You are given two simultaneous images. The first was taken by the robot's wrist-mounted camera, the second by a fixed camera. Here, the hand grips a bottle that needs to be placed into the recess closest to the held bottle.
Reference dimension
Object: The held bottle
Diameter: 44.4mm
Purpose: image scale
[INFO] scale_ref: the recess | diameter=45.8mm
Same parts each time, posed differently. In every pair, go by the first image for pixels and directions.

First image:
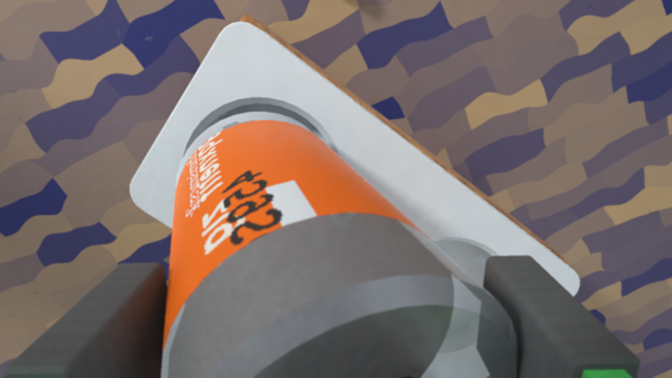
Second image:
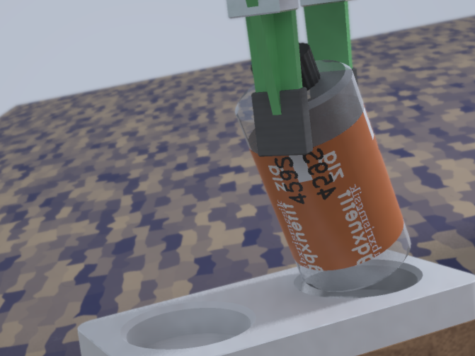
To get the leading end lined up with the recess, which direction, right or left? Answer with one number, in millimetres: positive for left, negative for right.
0.1
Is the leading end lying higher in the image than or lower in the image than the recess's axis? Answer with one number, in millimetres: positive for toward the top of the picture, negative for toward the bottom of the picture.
0.1
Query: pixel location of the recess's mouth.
(262, 179)
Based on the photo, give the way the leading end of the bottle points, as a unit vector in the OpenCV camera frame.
[-0.33, -0.39, 0.86]

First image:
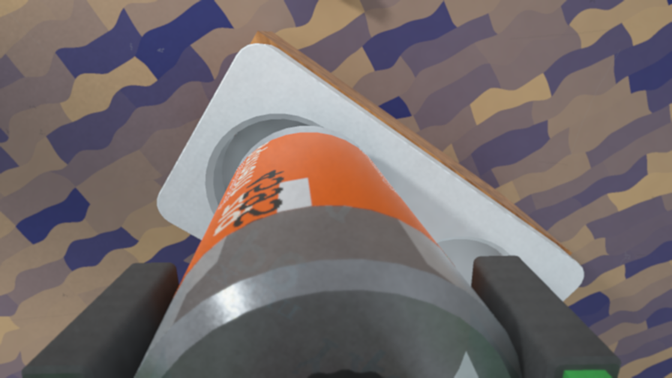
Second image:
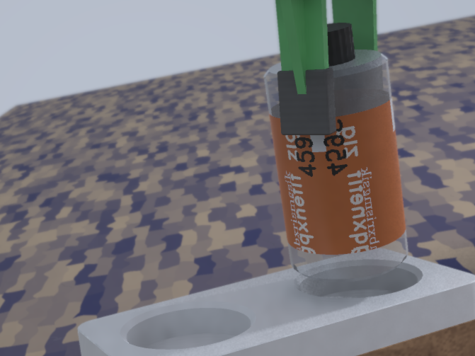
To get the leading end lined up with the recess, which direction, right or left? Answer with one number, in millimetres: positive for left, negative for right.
8.3
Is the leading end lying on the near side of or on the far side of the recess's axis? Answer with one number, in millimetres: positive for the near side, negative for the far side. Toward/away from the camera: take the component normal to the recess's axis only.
3.5
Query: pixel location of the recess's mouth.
(281, 189)
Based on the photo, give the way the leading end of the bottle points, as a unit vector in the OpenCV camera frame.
[-0.11, -0.32, 0.94]

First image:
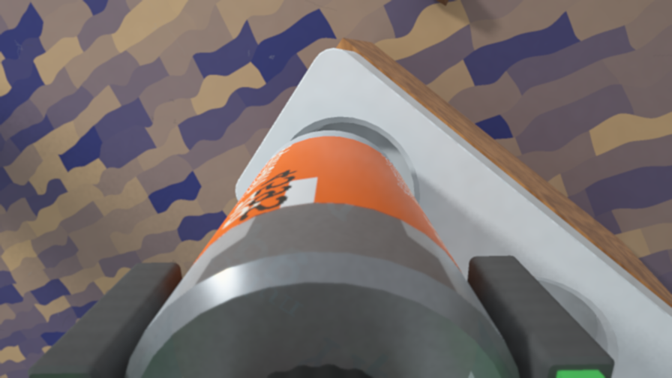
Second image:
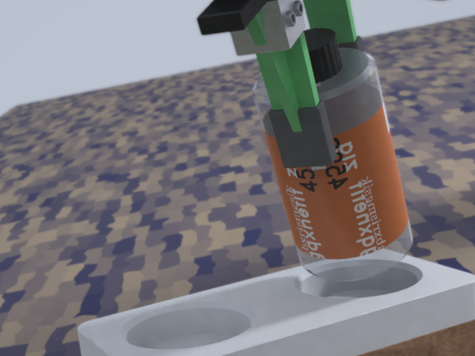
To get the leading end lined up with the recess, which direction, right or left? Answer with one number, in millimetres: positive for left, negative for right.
-0.6
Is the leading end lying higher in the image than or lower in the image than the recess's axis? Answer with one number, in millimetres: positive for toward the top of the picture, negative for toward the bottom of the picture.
0.3
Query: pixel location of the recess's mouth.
(343, 192)
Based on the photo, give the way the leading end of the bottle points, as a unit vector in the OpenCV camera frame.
[0.00, -0.30, 0.95]

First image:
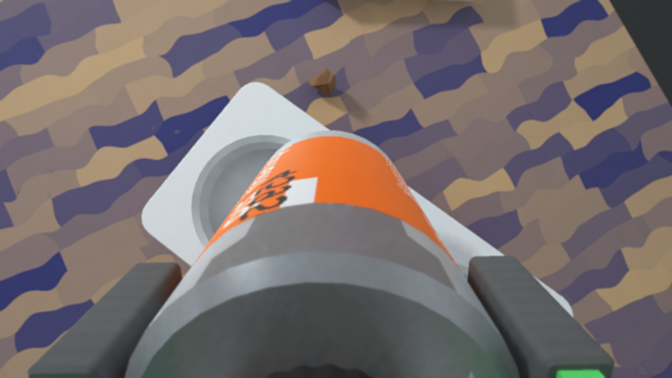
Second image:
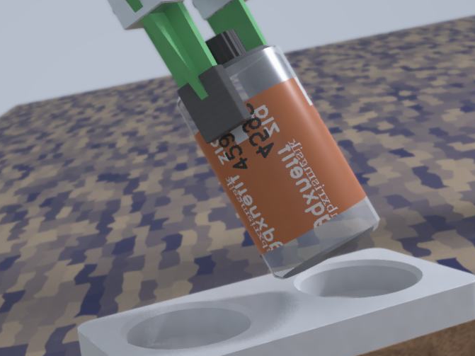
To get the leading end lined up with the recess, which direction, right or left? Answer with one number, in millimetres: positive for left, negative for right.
23.6
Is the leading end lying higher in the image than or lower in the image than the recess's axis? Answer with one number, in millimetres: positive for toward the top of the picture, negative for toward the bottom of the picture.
-1.4
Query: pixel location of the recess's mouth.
(262, 203)
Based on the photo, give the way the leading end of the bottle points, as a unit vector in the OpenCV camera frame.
[0.00, -0.30, 0.95]

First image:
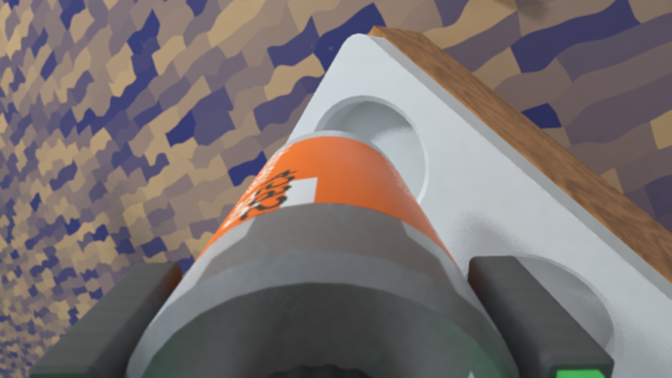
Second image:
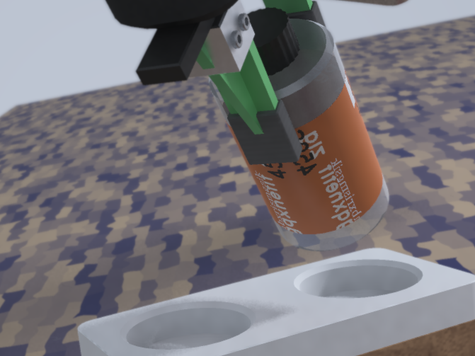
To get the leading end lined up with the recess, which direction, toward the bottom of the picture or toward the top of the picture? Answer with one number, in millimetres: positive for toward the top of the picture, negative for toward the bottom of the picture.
7.0
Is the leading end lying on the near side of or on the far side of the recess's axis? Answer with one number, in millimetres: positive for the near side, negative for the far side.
1.7
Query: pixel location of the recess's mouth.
(363, 165)
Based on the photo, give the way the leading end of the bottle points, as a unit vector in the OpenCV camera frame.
[0.00, -0.30, 0.95]

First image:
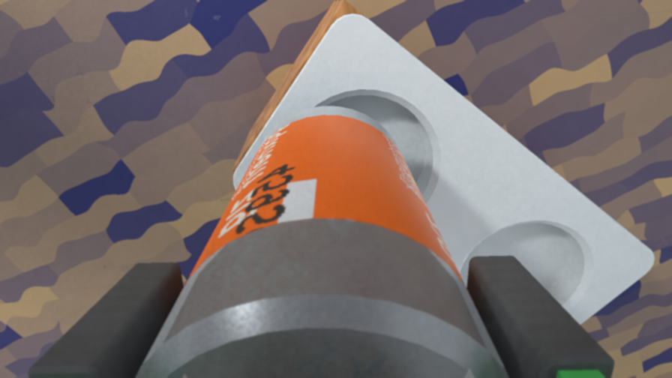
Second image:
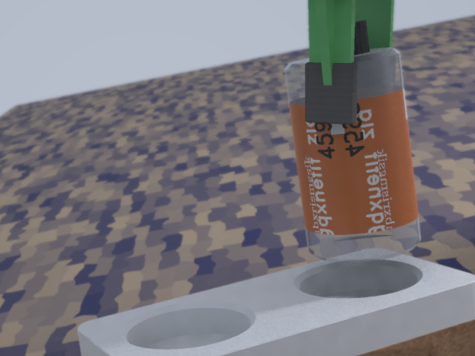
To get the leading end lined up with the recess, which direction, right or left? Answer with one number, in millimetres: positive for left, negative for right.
-10.6
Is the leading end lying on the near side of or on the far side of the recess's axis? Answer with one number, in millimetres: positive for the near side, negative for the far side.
1.3
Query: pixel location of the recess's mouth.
(362, 168)
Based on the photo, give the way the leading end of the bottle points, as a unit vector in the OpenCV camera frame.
[0.00, -0.43, 0.90]
